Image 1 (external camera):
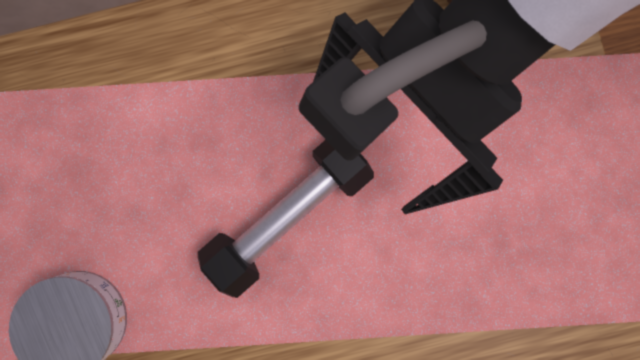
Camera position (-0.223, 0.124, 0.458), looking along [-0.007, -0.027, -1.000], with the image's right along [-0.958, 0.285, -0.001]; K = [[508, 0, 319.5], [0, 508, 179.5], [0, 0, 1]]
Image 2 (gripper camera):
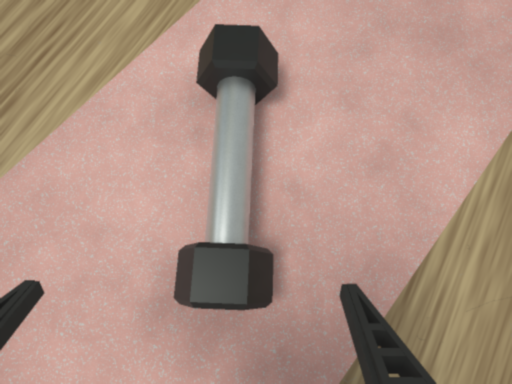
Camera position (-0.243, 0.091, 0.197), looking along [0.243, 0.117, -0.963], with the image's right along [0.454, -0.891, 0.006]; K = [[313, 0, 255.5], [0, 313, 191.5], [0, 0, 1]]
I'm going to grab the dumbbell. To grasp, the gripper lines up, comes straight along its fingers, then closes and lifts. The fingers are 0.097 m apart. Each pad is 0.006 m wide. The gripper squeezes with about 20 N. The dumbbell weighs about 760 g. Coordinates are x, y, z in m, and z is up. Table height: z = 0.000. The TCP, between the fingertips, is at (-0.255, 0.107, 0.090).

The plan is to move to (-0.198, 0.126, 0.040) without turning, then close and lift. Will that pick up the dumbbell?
No.

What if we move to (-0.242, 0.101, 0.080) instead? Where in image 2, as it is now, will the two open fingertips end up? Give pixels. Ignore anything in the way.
(95, 261) and (362, 264)
